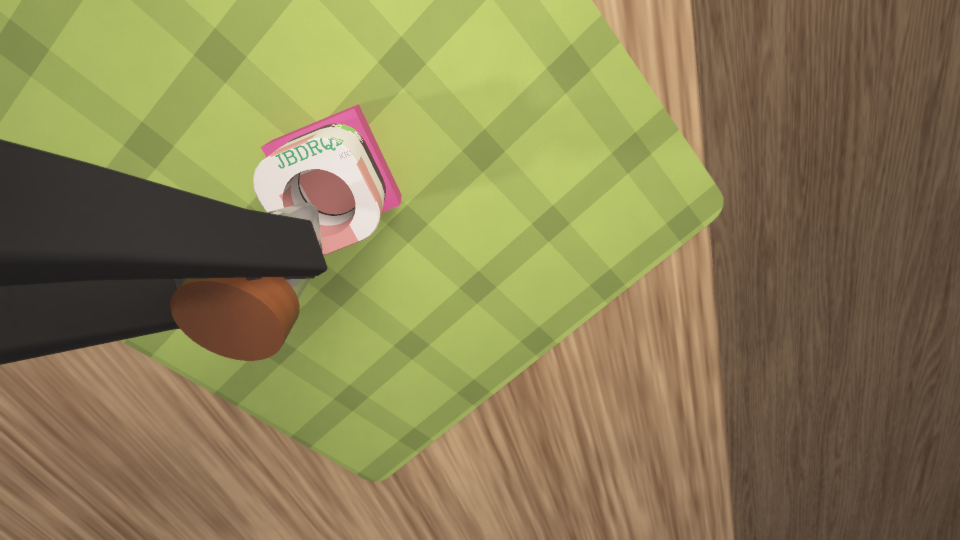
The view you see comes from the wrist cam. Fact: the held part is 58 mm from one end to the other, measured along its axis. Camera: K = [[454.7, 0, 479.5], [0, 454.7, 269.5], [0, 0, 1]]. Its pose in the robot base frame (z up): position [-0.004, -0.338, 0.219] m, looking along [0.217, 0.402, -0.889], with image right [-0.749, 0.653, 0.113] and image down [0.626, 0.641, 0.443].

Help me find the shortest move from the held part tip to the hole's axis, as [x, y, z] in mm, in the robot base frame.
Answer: [-1.1, 1.5, 0.0]

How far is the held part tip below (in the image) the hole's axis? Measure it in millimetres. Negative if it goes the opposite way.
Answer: -0.5

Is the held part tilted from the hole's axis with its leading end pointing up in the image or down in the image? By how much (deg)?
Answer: Up, 11 degrees

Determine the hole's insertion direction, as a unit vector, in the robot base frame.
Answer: [0.00, 0.00, -1.00]

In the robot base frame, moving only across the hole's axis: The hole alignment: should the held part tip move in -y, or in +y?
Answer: +y

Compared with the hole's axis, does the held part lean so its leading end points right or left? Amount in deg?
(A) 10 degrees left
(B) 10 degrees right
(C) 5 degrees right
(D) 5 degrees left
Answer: B

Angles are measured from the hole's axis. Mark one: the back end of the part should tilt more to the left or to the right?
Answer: right

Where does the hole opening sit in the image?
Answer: [319, 203]

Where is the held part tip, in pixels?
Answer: [309, 209]

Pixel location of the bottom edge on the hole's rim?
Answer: [324, 236]

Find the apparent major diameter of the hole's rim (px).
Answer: 75 px

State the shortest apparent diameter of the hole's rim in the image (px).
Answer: 65 px

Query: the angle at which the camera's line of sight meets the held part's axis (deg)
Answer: 39 degrees

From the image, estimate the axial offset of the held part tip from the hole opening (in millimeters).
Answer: 7.8 mm

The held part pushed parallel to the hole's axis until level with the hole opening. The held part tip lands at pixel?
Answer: [314, 202]

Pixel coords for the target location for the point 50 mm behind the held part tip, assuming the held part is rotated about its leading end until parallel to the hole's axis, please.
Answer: [267, 271]
